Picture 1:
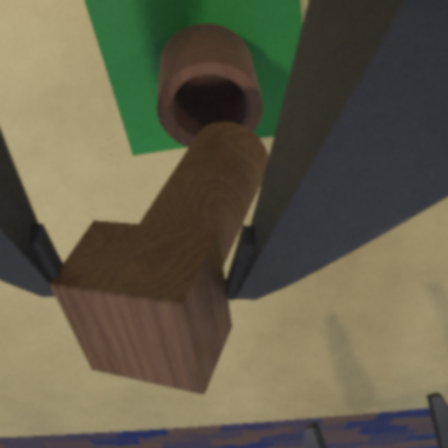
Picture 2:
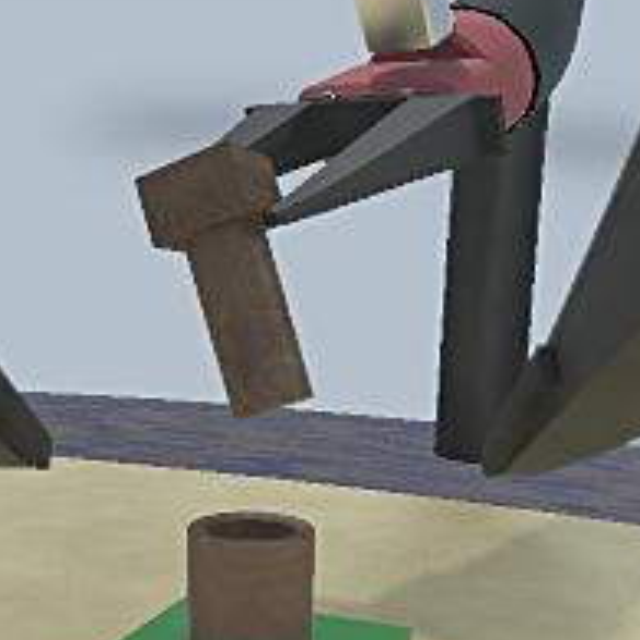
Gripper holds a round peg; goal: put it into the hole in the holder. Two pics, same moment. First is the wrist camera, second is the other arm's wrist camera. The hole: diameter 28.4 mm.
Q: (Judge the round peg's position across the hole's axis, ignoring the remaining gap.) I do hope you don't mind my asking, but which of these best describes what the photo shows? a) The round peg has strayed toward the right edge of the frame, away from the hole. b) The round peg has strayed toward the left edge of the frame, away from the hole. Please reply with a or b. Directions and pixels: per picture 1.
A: a

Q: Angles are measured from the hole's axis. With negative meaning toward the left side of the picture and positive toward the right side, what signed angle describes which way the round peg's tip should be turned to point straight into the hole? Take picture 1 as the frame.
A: -20°

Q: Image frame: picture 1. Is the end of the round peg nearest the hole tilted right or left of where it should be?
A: right

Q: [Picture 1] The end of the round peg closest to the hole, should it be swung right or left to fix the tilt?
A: It should be swung left.

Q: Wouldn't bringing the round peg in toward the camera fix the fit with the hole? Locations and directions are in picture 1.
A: No

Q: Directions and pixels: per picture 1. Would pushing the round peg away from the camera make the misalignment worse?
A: No

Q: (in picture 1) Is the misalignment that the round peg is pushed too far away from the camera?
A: No
